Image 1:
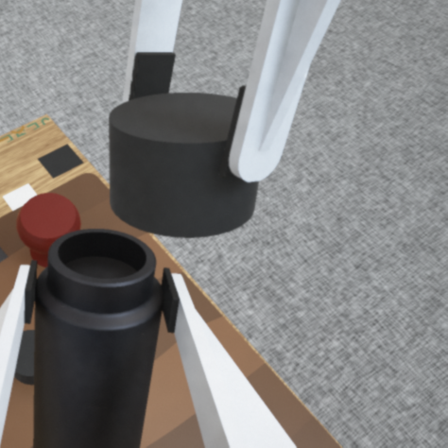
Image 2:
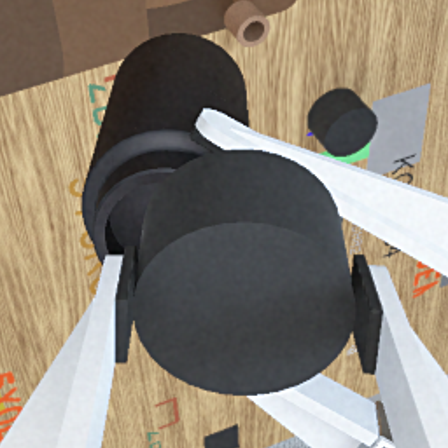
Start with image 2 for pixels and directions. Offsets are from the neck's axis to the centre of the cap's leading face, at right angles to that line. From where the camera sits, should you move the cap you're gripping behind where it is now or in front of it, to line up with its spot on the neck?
Behind
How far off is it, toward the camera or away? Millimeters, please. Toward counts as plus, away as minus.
+15.3 mm
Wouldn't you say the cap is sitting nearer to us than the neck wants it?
Yes
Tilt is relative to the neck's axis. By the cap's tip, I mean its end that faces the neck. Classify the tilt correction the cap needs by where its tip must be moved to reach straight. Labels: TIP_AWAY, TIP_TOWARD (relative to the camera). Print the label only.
TIP_AWAY
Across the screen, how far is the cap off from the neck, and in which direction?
17.2 mm to the right
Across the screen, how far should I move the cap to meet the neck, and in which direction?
17.2 mm to the left
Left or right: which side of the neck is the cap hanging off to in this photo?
right
